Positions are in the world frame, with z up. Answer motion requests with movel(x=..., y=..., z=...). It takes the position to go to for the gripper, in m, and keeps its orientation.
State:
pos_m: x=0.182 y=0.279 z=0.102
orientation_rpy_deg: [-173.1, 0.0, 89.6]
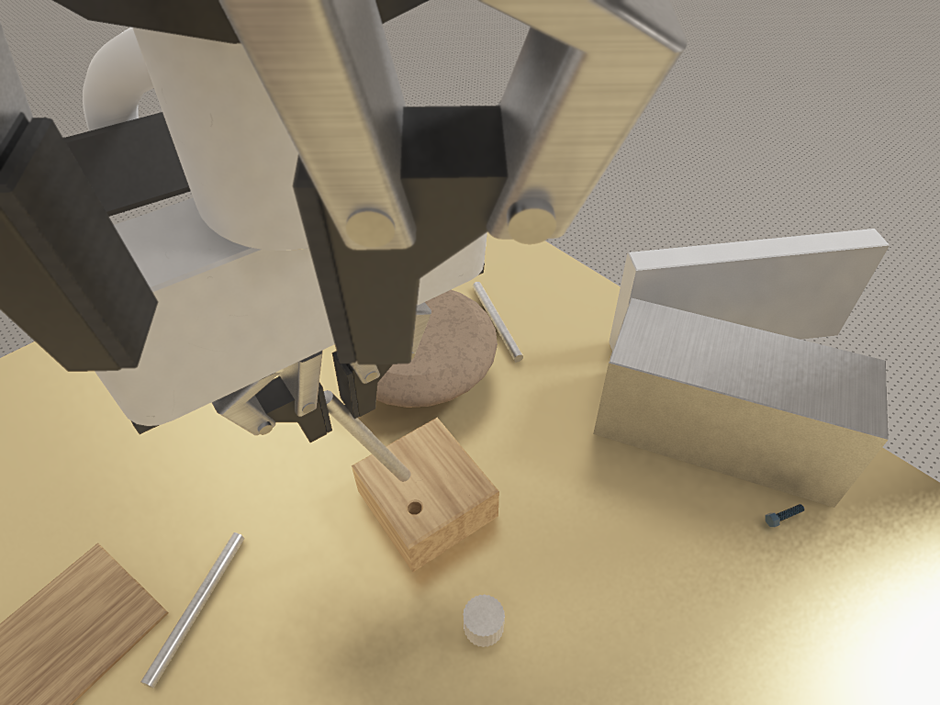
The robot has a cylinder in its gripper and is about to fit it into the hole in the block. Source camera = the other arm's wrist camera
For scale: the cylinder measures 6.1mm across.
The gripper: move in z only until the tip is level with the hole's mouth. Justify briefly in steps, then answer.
Now at x=0.182 y=0.279 z=0.102
Move by x=0.000 y=0.000 z=-0.021
x: 0.182 + 0.000 = 0.182
y: 0.279 + 0.000 = 0.279
z: 0.102 - 0.021 = 0.081
Answer: movel(x=0.182, y=0.279, z=0.081)

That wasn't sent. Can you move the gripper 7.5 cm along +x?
movel(x=0.257, y=0.279, z=0.102)

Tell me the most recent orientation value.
[-173.1, 0.0, 89.6]
